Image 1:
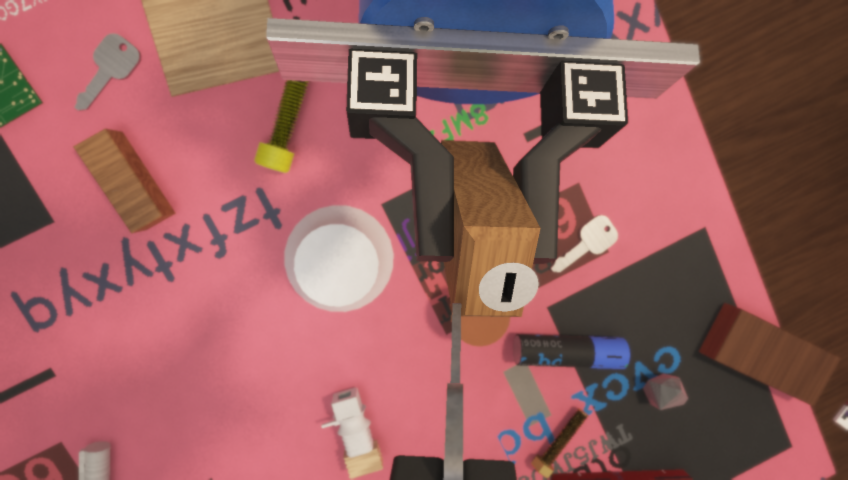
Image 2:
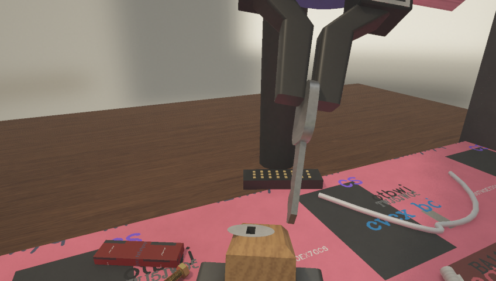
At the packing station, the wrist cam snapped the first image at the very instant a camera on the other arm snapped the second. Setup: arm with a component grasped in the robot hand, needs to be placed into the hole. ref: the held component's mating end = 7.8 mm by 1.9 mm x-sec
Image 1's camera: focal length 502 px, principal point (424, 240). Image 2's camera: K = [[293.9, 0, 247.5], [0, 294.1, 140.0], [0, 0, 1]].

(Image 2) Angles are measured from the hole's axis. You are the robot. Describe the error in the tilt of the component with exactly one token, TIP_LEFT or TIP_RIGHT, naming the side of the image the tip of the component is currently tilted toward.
TIP_LEFT

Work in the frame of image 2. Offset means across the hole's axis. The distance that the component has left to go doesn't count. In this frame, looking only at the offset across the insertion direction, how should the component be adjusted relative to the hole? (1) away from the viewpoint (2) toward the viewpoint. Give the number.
2

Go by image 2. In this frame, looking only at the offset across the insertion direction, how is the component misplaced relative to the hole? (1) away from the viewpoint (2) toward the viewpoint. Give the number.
1

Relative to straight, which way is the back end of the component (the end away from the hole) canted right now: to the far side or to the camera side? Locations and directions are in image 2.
Far side

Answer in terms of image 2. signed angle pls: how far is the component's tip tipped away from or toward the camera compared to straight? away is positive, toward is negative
-8°

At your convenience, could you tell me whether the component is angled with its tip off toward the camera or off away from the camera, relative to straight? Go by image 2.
Toward

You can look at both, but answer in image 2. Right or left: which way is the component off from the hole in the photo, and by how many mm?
Right, 12 mm

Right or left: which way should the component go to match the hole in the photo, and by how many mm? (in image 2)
Left, 12 mm

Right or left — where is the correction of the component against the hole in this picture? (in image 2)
Left
